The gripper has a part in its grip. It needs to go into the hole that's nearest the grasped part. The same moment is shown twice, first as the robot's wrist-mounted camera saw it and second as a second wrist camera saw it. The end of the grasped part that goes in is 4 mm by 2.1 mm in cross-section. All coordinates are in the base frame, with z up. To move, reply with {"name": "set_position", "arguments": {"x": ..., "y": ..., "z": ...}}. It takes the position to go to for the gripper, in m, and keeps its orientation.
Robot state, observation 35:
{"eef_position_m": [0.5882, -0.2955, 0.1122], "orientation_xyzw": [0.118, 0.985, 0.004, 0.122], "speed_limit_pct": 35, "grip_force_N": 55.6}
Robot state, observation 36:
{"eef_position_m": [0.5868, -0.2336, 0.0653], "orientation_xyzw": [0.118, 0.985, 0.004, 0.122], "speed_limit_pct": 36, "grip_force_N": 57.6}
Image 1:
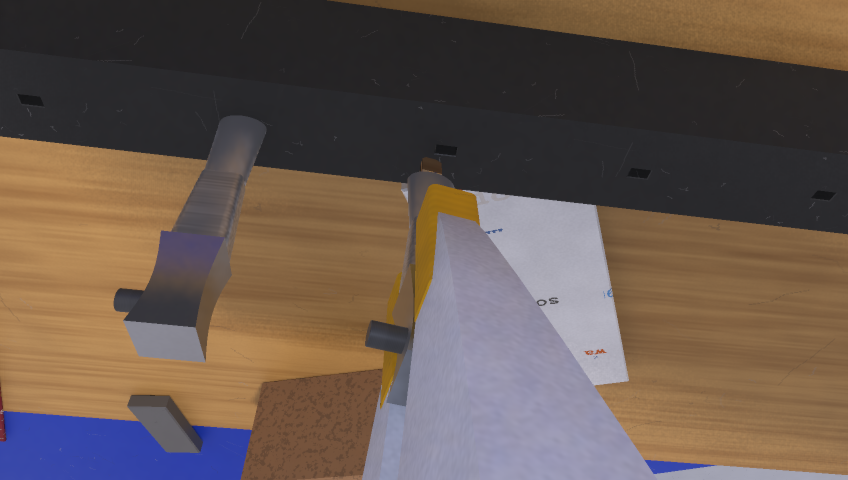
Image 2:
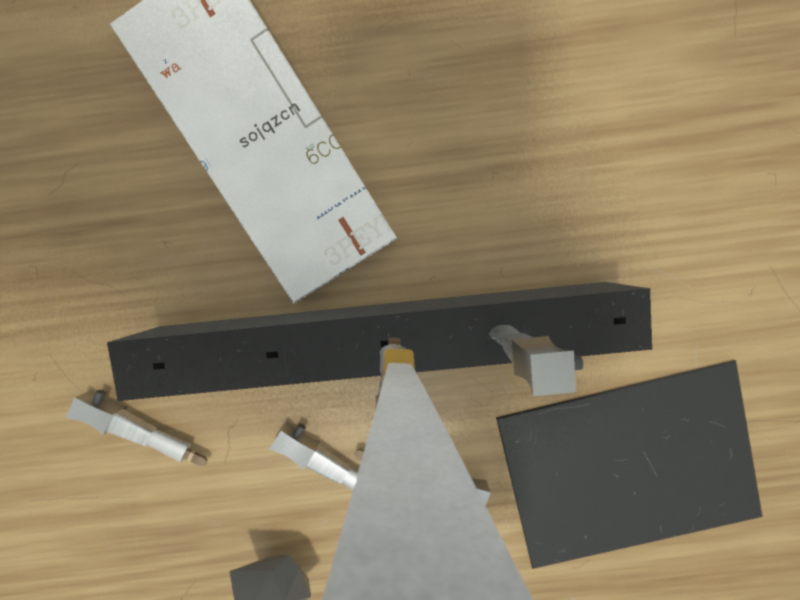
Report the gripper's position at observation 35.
[0.5882, -0.2955, 0.1122]
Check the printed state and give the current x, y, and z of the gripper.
[0.5868, -0.2336, 0.0653]
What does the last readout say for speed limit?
36%
